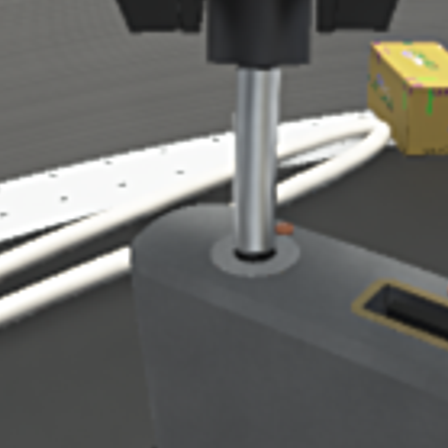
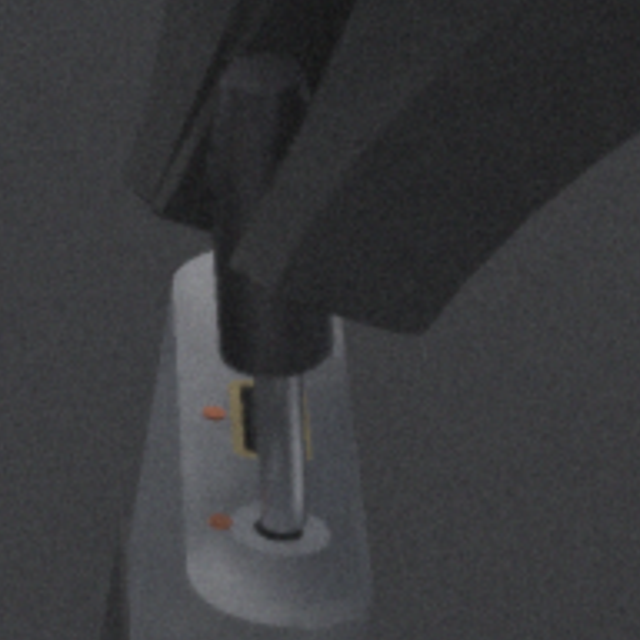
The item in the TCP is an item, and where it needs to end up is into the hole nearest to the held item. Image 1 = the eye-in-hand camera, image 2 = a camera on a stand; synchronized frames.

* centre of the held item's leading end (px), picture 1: [253, 251]
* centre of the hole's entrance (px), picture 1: [255, 252]
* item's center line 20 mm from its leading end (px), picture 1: [258, 39]
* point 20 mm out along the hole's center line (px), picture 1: [251, 52]
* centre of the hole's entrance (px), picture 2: [278, 529]
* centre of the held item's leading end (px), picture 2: [285, 524]
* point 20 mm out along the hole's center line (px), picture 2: [319, 318]
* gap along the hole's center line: 0.5 mm
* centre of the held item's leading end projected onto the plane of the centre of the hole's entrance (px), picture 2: [284, 529]
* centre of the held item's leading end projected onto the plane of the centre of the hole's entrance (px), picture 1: [254, 255]
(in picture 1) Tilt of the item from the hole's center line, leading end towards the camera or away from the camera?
towards
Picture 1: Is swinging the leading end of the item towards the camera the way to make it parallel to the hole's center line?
no
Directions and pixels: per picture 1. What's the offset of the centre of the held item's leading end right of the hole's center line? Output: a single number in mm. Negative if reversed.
-0.1
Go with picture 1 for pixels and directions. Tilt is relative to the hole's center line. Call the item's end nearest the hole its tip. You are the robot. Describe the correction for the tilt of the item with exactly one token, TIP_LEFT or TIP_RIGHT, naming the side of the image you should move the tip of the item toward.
TIP_RIGHT
